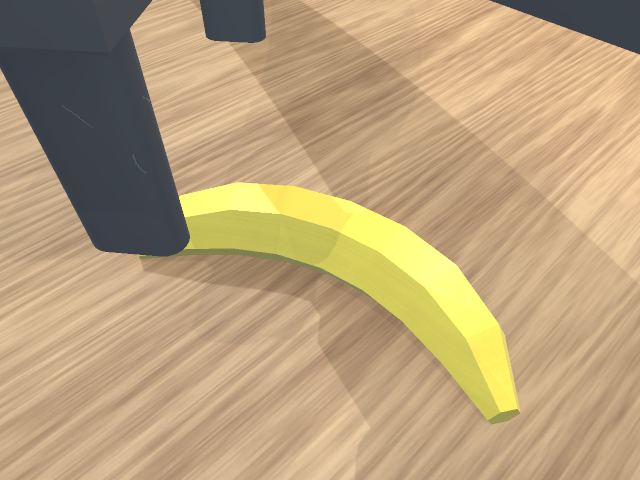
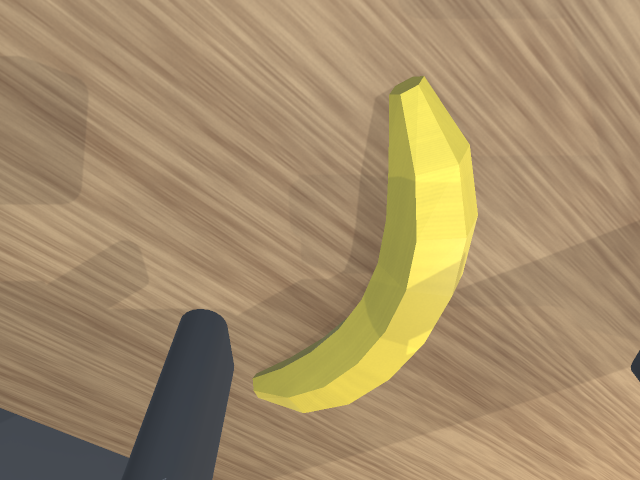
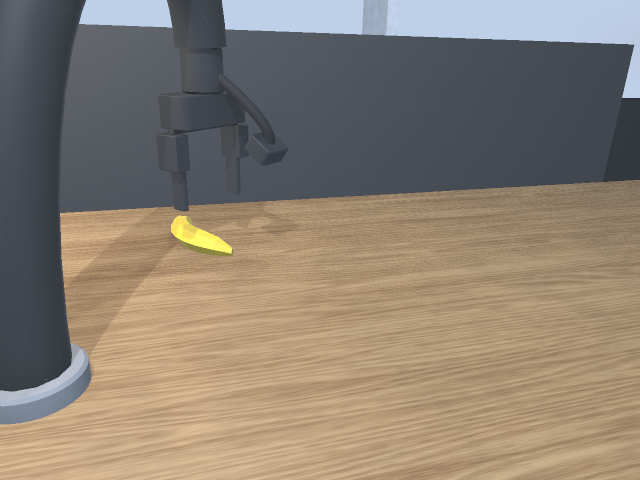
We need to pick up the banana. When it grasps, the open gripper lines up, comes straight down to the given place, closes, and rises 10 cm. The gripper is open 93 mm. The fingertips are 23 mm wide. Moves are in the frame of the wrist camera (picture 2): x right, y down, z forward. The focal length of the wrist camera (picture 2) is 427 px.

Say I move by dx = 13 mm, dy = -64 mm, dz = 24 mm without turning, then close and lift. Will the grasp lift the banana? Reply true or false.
false

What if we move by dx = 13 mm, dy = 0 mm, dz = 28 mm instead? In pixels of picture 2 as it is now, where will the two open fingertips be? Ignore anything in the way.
(295, 321) and (614, 319)

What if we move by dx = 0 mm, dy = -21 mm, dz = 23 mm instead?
(248, 249) and (580, 247)

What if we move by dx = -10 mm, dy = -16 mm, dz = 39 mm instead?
(224, 264) and (518, 262)
